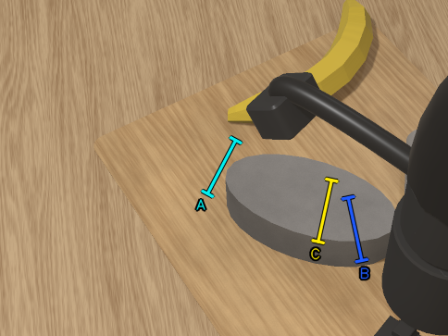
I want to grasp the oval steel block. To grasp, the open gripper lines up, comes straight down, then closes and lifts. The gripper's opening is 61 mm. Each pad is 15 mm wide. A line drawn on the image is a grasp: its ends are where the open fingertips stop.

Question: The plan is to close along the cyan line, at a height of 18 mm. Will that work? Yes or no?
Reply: No
